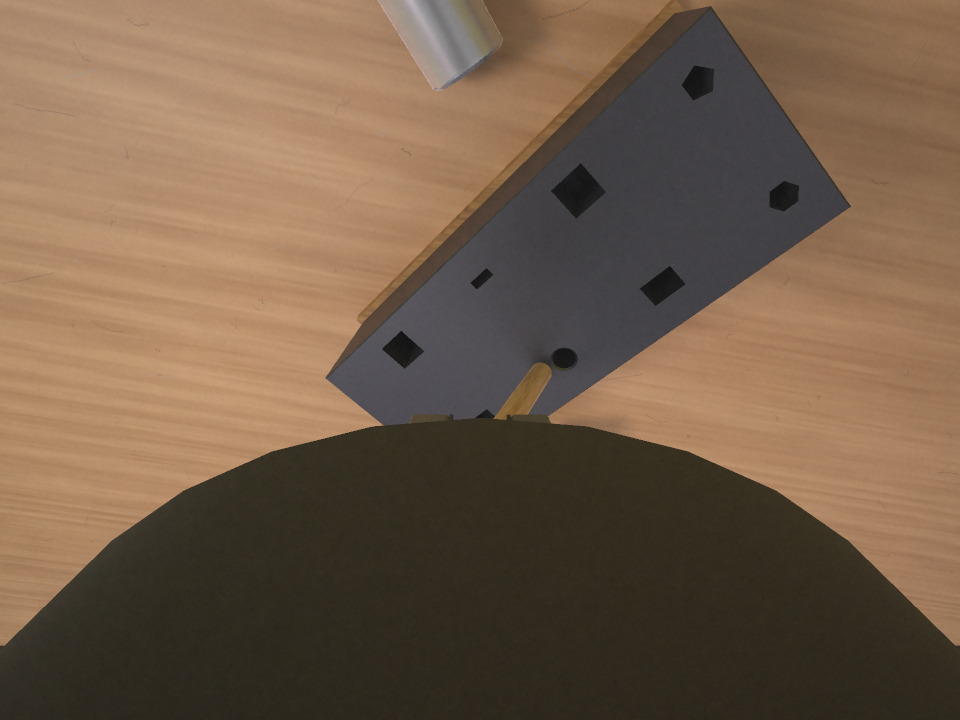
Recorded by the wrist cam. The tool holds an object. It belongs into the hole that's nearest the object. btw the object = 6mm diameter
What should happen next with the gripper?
Tilt the object's tail end 12 deg right and 11 deg farther from the camera, pivoting on its leading end. Shift the object 6 mm right and 3 mm closer to the camera. Then slide it straight in.
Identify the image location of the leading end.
(541, 372)
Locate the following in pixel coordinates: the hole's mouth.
(564, 359)
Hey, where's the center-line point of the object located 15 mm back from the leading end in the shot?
(527, 392)
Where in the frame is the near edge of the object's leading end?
(541, 362)
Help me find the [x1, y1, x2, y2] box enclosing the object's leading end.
[530, 362, 551, 382]
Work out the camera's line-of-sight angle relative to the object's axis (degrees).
24
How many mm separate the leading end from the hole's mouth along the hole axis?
2 mm
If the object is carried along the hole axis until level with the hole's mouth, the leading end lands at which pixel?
(541, 369)
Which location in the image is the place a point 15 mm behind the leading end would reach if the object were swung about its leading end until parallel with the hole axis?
(539, 403)
